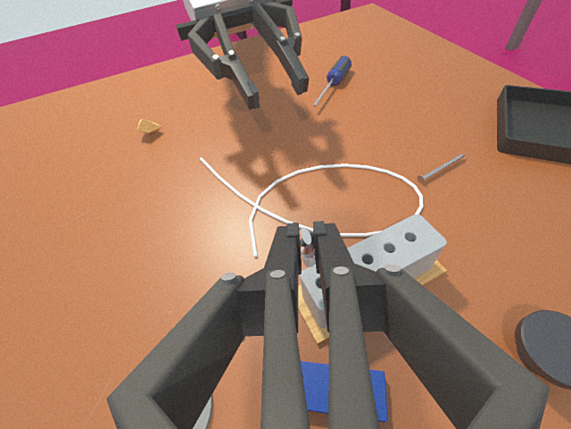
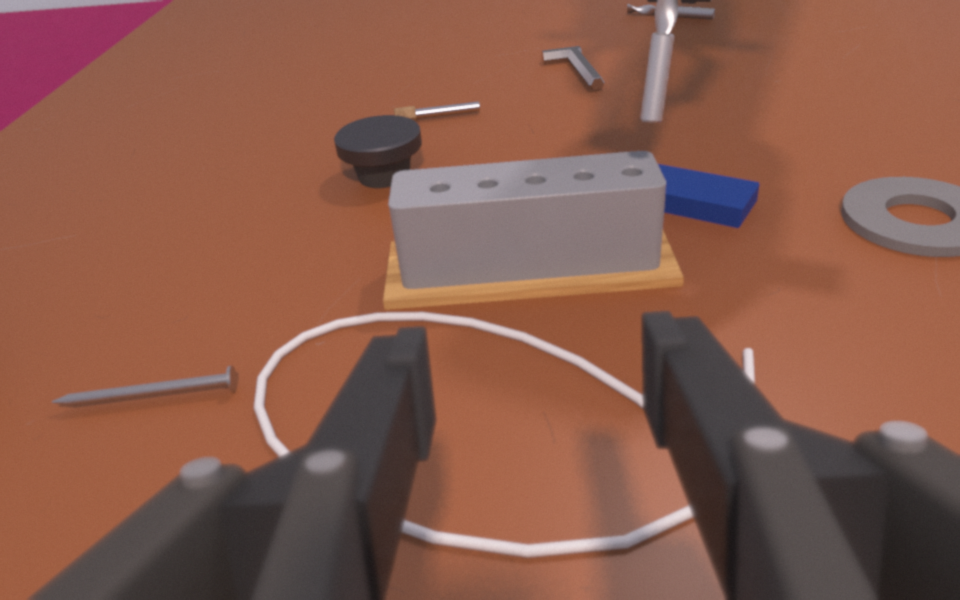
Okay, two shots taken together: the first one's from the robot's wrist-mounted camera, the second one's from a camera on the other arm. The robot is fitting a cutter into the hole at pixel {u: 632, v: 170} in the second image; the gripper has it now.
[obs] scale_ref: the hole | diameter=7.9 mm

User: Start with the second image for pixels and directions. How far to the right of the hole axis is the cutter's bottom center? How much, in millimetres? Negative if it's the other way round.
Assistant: 5.9
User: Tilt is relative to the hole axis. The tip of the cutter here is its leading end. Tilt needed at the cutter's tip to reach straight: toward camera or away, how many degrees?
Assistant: Away, 19°
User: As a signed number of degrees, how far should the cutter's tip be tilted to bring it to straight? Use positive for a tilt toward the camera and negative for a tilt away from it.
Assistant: -19°
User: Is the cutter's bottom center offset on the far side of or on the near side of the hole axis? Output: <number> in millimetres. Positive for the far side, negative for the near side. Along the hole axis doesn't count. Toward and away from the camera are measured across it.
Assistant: -6.0
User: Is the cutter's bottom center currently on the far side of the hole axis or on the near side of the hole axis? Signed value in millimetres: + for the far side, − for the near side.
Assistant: -6.0
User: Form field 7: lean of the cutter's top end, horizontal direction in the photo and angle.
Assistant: Right, 5°
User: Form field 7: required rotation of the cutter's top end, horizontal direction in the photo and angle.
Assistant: Left, 5°
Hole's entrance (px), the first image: (321, 282)
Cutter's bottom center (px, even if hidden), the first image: (309, 261)
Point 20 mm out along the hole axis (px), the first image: (321, 268)
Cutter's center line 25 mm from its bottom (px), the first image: (308, 253)
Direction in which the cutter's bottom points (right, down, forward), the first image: [0.10, 0.31, 0.95]
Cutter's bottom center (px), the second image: (650, 121)
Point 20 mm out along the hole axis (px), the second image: (634, 121)
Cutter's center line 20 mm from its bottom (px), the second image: (659, 63)
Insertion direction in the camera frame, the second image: [0.08, 0.81, 0.58]
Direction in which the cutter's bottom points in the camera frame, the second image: [-0.07, 0.95, 0.31]
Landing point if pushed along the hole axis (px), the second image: (647, 178)
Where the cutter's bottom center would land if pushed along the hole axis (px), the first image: (310, 277)
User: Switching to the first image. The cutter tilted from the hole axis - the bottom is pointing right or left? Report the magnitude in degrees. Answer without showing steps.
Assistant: 0°
